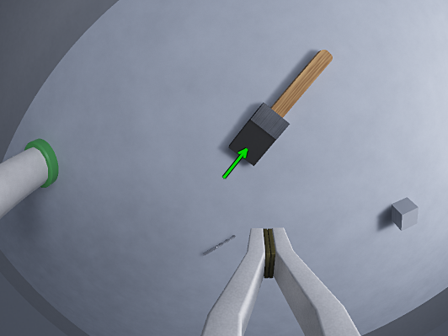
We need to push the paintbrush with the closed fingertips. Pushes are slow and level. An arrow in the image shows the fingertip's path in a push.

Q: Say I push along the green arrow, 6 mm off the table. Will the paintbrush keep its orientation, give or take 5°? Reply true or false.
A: true
